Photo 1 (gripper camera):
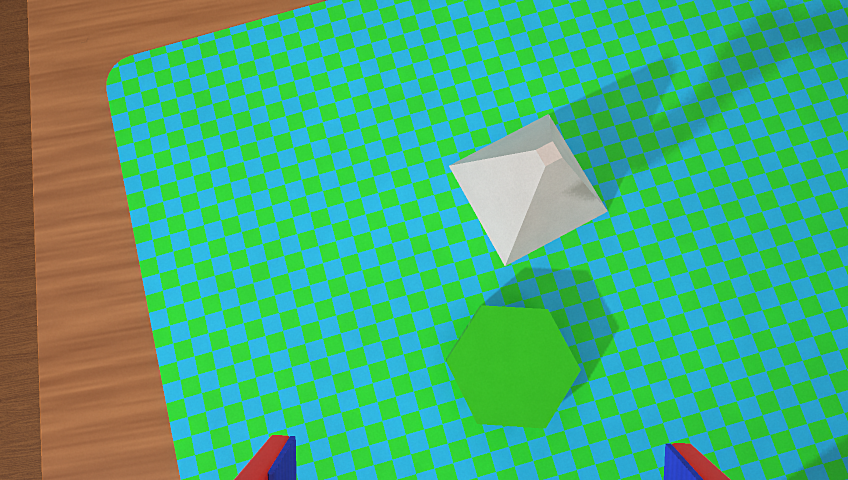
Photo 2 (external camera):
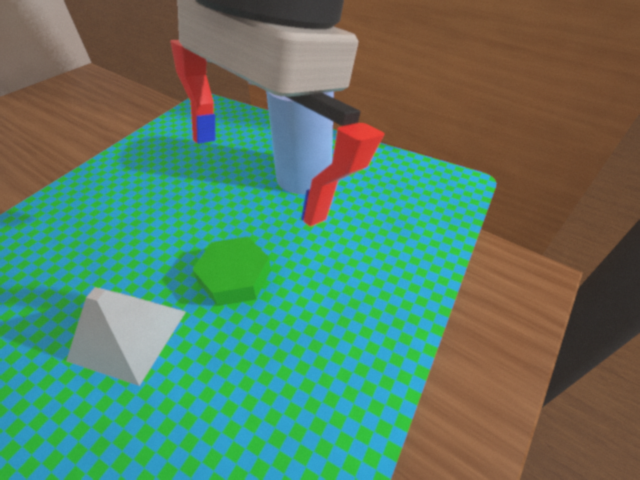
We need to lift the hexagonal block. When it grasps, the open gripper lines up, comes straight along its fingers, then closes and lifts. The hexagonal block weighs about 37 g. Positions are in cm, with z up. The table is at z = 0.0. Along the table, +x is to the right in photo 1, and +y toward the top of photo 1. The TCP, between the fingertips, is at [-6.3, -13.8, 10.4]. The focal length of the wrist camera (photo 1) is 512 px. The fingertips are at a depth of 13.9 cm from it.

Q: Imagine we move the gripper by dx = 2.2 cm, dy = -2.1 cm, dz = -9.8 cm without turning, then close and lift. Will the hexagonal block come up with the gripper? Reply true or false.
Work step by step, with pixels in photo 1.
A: Open fingertips: [403, 450] and [624, 455]
Their height above the table: 0.6 cm
Way in: clear.
Between the pads: nothing. They close 0.7 cm to the side of it.
Answer: false
